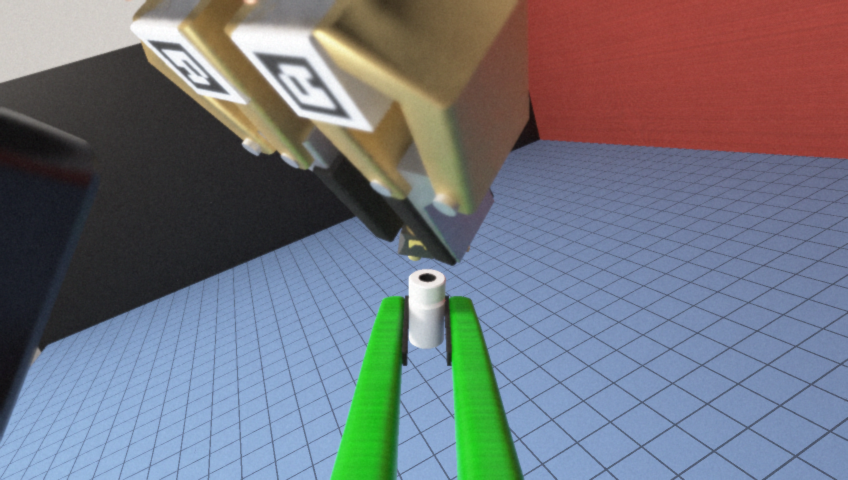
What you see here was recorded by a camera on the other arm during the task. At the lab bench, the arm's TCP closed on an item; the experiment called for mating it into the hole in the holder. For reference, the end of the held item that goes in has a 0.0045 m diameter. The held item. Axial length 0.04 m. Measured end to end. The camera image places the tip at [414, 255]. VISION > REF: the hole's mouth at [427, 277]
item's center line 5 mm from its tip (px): [416, 245]
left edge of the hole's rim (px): [419, 277]
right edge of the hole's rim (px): [435, 277]
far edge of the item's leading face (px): [415, 249]
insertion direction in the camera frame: [-0.01, 0.90, 0.43]
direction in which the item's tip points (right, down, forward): [-0.14, 0.62, 0.77]
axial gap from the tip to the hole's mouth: 5.9 mm
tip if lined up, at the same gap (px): [427, 260]
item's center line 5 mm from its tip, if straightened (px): [414, 240]
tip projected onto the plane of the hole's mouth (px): [414, 272]

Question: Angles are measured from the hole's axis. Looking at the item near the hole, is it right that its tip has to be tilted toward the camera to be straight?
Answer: Yes

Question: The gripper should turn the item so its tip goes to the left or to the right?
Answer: So the tip goes to the right.

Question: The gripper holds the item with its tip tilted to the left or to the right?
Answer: The tip is tilted to the left.

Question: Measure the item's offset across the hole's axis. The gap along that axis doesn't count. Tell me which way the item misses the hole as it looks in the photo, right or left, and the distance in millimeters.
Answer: Left, 3.9 millimeters

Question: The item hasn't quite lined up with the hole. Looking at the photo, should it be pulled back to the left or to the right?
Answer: It should be pulled back to the right.

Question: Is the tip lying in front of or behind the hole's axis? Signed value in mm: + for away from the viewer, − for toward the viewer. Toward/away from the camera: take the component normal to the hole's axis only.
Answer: 3.2

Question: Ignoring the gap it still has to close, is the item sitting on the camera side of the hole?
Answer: No
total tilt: 27°
